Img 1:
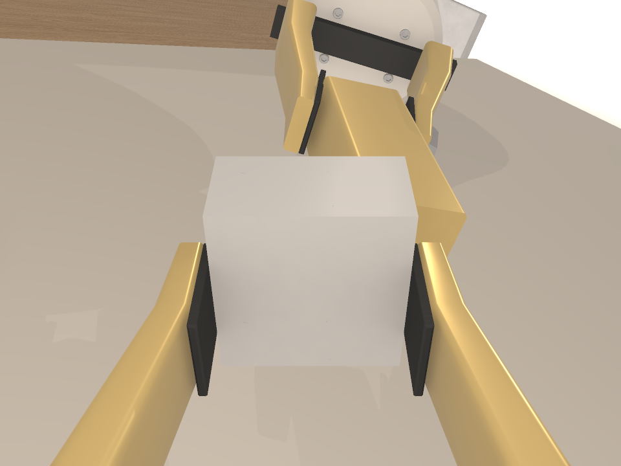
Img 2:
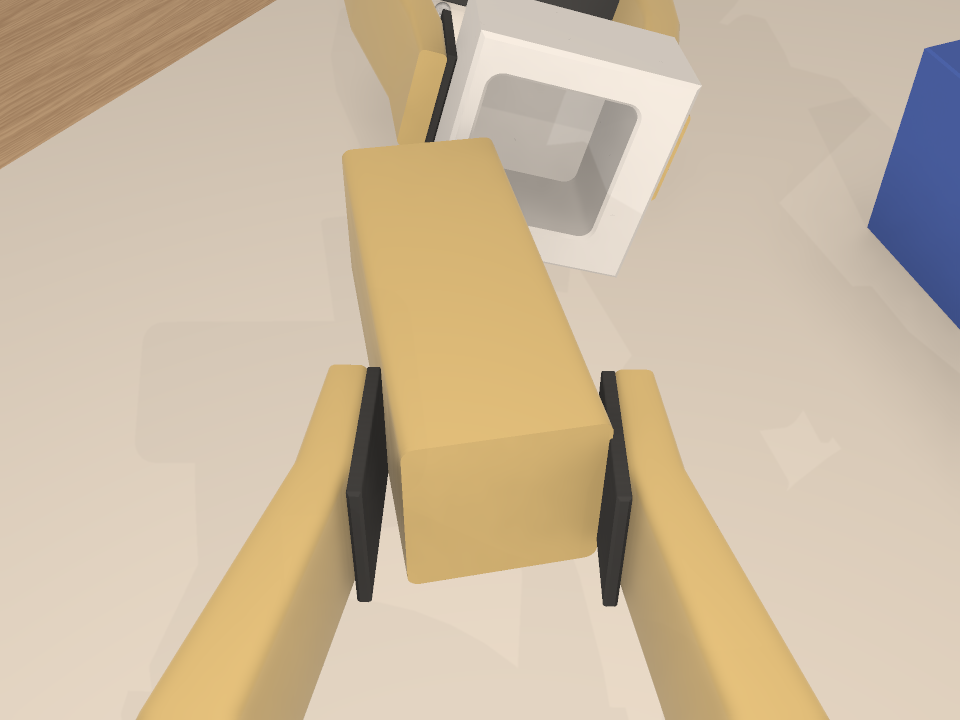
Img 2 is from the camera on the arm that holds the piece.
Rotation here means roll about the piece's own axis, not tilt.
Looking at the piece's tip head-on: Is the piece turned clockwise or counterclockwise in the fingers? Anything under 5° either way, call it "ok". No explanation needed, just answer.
ok
